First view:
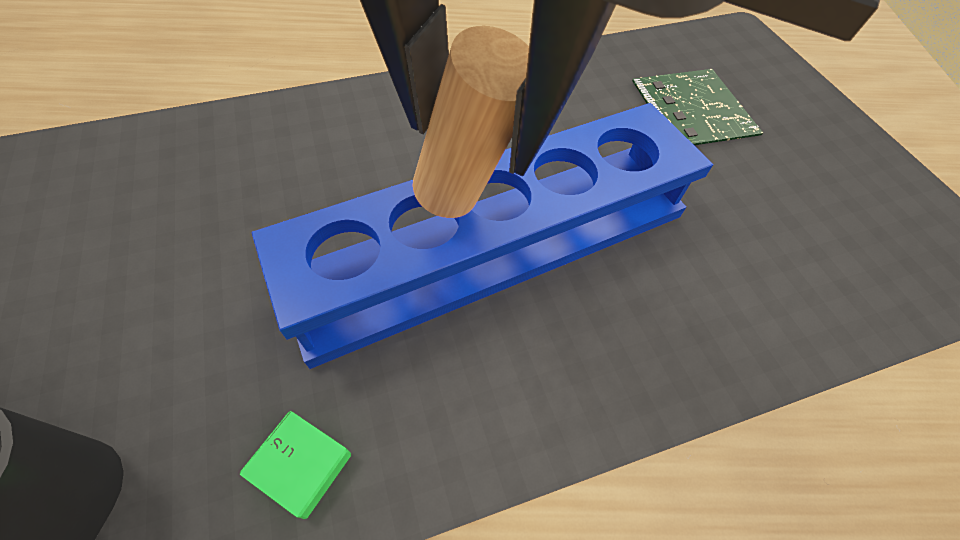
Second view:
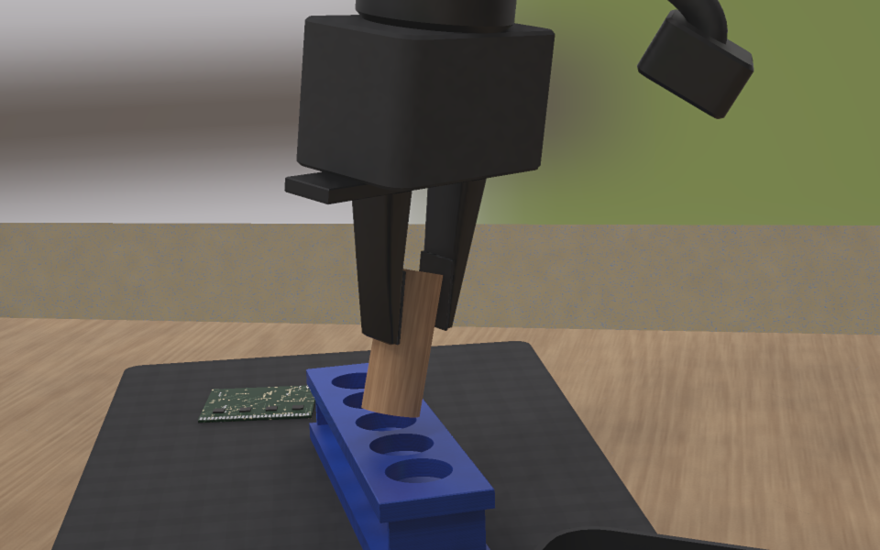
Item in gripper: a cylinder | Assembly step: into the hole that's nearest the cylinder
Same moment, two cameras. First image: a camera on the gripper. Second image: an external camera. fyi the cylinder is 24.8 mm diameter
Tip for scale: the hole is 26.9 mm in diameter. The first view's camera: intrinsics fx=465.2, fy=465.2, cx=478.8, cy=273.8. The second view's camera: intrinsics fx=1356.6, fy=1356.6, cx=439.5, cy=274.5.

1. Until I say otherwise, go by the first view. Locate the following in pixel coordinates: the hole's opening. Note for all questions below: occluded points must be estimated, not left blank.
(424, 220)
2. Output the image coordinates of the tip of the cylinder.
(445, 188)
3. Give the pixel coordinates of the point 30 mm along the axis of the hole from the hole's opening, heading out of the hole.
(418, 163)
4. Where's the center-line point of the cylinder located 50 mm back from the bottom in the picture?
(486, 91)
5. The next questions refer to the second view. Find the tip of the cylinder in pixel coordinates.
(390, 411)
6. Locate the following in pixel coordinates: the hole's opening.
(401, 444)
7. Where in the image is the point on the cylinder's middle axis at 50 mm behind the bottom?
(409, 294)
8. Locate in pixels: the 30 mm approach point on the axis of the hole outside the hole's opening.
(398, 375)
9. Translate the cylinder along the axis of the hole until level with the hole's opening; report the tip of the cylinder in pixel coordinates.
(391, 437)
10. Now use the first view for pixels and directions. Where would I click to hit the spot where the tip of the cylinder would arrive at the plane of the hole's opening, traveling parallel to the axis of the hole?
(446, 208)
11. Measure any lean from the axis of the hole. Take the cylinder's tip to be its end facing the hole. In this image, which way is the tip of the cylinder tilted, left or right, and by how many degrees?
Left, 14 degrees
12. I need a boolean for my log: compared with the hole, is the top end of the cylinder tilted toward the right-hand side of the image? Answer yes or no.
yes
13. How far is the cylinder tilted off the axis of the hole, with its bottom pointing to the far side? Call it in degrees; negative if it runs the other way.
+10
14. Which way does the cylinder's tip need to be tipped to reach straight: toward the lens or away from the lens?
Toward the lens, by 10°.
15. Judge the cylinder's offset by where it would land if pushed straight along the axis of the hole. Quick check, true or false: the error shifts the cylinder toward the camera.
False
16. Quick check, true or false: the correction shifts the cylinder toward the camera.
True
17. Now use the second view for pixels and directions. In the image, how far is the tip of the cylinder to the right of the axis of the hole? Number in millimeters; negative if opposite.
-4.0
